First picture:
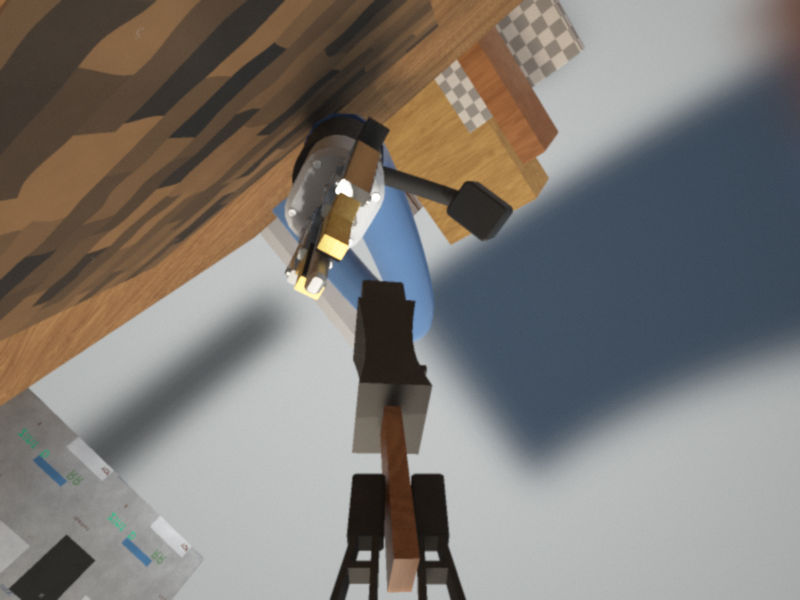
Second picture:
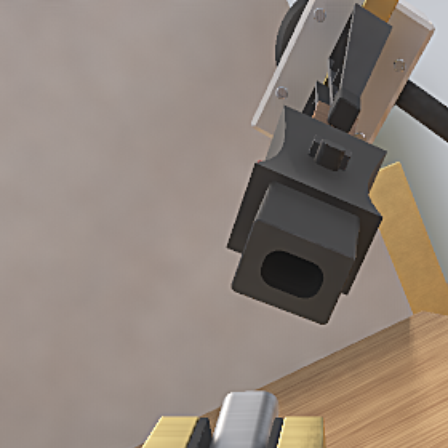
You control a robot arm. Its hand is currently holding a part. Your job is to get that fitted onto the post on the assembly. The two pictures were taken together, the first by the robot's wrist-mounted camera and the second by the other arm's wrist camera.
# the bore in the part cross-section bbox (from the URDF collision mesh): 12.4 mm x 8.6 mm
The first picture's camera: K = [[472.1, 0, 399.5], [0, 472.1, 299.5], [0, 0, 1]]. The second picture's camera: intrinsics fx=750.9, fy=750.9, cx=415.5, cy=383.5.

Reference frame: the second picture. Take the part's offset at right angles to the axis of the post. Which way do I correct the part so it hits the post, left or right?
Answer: left

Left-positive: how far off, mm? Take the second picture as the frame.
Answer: -2 mm

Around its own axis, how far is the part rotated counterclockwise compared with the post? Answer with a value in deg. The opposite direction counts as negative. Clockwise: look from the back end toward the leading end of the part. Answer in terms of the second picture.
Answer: +24.6

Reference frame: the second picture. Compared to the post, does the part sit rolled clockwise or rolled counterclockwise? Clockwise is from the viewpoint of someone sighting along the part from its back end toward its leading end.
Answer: counterclockwise

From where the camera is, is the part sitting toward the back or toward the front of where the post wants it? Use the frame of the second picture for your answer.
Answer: front

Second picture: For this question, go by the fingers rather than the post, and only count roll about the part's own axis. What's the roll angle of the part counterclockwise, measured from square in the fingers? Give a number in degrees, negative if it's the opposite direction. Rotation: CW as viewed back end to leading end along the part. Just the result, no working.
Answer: -6.4

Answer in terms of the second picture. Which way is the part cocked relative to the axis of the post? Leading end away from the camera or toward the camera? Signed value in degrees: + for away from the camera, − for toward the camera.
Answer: +2.6

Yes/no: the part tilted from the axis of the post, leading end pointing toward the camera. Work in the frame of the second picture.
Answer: no

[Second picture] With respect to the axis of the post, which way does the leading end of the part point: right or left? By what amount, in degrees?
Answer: left, 1.0°

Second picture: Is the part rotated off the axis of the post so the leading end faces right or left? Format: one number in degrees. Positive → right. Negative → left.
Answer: -1.0
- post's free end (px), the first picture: (314,285)
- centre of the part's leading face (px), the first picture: (380,302)
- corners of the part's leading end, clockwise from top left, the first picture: (362,279), (403,281), (398,323), (358,321)
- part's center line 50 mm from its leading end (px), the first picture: (387,382)
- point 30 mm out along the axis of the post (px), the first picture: (305,326)
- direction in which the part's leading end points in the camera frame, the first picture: [-0.08, -0.53, 0.84]
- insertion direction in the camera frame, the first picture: [-0.03, -0.54, 0.84]
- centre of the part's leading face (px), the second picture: (292,274)
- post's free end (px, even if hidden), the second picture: (252,402)
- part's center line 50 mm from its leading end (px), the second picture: (316,186)
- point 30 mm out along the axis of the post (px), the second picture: (270,334)
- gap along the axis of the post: 6 mm
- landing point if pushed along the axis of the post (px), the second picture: (289,287)
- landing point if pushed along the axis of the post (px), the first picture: (380,294)

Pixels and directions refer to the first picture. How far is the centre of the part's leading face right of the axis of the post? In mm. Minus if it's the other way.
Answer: +28

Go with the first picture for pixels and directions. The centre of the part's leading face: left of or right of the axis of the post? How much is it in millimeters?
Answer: right, 28 mm
